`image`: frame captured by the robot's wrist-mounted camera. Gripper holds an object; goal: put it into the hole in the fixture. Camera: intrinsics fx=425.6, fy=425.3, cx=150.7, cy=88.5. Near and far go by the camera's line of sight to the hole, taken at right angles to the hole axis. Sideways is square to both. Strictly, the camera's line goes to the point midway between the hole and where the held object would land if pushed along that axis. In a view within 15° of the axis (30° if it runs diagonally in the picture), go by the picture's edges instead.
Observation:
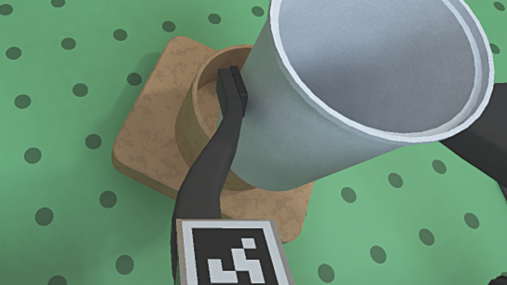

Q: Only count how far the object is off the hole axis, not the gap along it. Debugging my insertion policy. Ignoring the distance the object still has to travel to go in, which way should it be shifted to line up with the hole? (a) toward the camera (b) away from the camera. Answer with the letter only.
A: b

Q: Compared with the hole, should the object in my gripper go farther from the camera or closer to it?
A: It should go farther from the camera.

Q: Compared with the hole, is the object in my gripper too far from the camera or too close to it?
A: It's too close to the camera.

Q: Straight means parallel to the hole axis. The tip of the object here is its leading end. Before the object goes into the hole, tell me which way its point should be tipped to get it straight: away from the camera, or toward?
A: Toward

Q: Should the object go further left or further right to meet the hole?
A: left
